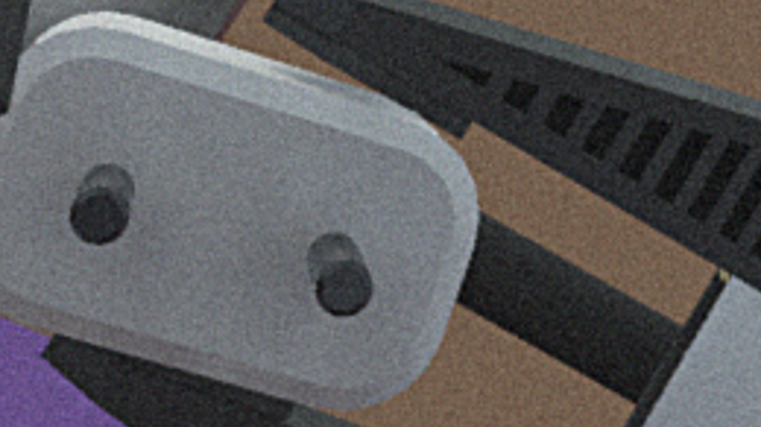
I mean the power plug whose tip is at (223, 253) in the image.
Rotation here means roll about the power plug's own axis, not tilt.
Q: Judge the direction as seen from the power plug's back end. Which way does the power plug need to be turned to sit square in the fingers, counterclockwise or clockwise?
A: Counterclockwise

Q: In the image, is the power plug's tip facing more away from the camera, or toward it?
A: Toward

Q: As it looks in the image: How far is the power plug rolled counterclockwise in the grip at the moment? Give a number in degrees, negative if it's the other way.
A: +13

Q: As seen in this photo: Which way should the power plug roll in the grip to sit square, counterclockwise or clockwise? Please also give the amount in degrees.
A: Clockwise, 13°
